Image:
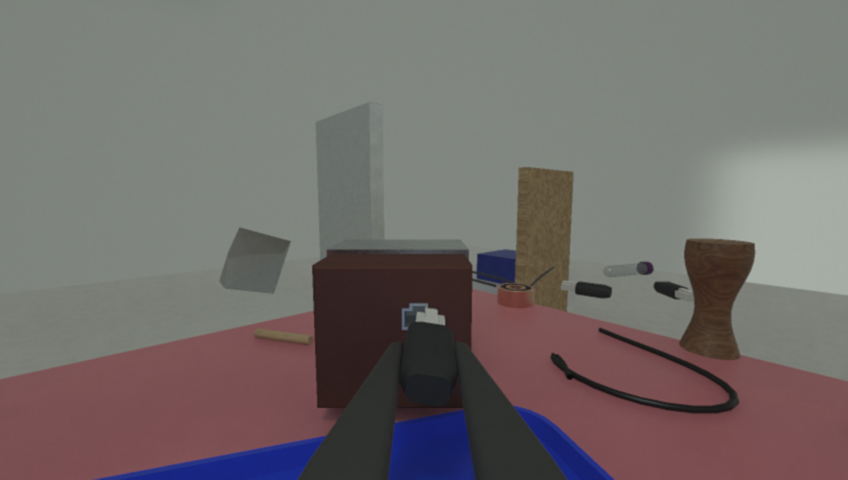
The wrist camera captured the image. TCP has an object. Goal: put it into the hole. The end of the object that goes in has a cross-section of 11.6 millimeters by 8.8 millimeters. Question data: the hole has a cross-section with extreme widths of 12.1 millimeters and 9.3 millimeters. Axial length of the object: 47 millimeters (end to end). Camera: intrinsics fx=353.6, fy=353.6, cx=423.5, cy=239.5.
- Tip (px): (429, 320)
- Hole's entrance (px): (418, 319)
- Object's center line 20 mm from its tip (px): (429, 344)
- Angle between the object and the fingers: 2.1°
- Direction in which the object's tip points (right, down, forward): [0.02, -0.20, 0.98]
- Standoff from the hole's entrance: 3 mm
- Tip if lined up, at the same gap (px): (418, 321)
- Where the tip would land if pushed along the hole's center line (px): (429, 318)
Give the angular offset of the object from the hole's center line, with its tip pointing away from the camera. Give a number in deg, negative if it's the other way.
-5.1
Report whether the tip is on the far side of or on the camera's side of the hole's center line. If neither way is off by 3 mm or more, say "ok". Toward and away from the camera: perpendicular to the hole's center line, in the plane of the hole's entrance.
ok
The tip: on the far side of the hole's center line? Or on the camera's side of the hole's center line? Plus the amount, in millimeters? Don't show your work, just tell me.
0 mm
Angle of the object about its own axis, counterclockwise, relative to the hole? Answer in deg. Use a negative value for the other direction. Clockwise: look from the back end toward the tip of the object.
-8.8
